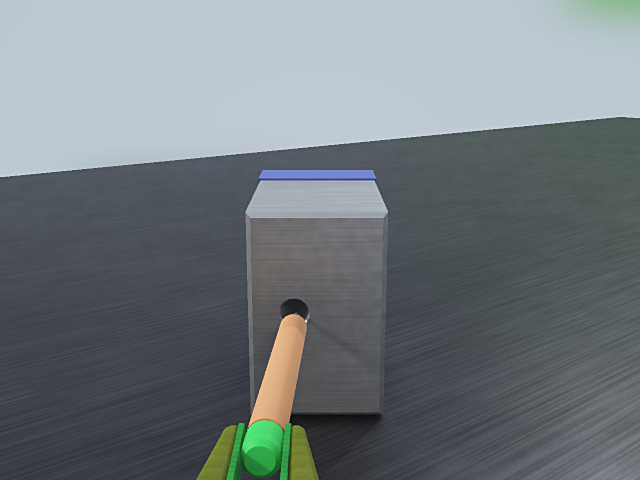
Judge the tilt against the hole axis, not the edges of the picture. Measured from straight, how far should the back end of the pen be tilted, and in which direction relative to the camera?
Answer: 4°, away from the camera
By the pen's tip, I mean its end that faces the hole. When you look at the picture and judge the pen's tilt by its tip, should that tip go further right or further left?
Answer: The tip should go further left.
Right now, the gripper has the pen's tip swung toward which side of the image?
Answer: Right
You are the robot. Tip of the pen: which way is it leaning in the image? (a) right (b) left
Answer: a
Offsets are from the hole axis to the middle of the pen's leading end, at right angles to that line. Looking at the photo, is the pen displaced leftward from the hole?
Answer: No
